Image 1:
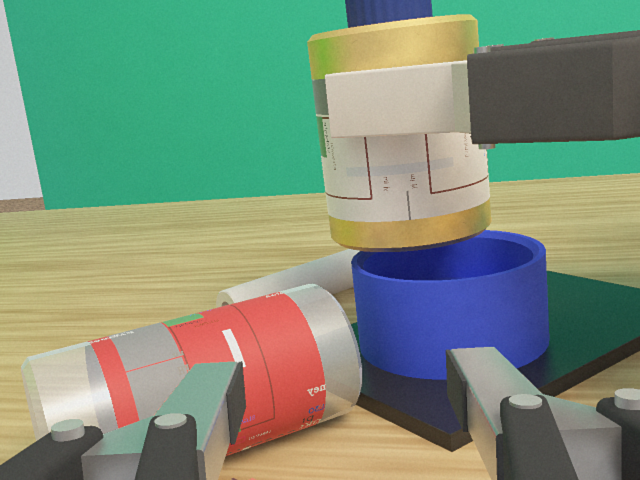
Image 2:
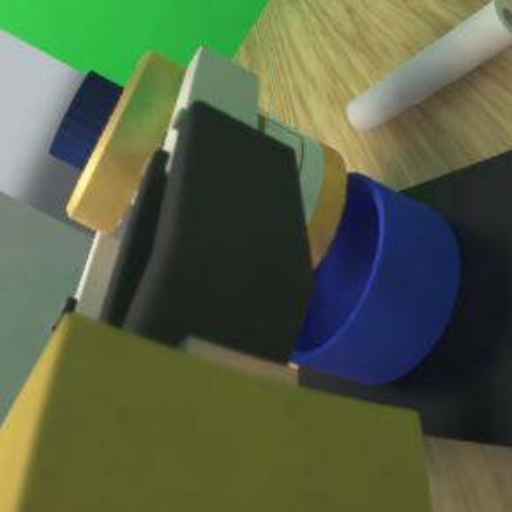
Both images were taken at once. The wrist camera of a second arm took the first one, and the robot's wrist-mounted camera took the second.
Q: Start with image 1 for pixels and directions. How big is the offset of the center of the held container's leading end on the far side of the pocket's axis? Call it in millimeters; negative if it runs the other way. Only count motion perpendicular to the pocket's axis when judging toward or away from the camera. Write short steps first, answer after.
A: Image 1: leading end at [410, 232], pocket at [446, 253]
Image 2: leading end at [299, 225], pocket at [316, 264]
Let g be the gap along the axis, d the offset away from image 1's camera, and s the offset to the right in image 1
s ≈ -12.0 mm
In image 1 it looks 8.5 mm out along the axis: 0.96 g + 0.27 d + 0.01 s = 8.5
In image 2 it looks -10.2 mm across the axis (down is positive): -0.9 d + 0.43 s = -10.2
Solving: g = 7.4 mm, d = 5.6 mm
So: 5.6

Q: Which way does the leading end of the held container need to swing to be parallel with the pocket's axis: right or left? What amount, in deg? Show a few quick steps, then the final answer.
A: Leading end at [410, 232]
50 mm back along its center line: [396, 92]
If it were straight, that would be at [398, 91]
The difference has a component of 1.7 px left
At about 2.91 px/mm, that's 1.7 / 2.91 = 0.6 mm
Its tail end leans asin(0.6 / 50) = 1° that way, so its leading end points right
So: 1° left

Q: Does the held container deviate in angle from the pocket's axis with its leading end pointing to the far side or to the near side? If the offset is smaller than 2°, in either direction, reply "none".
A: none

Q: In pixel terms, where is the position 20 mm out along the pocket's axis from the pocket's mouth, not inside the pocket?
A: [441, 197]

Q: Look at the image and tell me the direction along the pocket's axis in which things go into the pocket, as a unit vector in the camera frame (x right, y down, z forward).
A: [0.11, 0.97, 0.23]

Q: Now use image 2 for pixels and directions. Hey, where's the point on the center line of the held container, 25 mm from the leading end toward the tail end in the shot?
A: [235, 195]

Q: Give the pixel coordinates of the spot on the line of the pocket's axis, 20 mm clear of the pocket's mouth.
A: [264, 243]

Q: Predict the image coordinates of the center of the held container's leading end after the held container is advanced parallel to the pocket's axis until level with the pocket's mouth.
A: [316, 233]

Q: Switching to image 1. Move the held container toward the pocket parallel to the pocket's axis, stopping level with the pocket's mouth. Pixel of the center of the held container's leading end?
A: [412, 251]

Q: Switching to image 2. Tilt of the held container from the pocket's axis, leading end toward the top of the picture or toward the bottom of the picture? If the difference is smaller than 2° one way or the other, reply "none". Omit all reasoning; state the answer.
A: none

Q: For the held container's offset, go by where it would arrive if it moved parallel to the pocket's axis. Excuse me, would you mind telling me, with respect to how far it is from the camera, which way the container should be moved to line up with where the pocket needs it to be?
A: Nearer the camera

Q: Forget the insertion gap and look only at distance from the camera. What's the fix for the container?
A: Move it toward the camera.
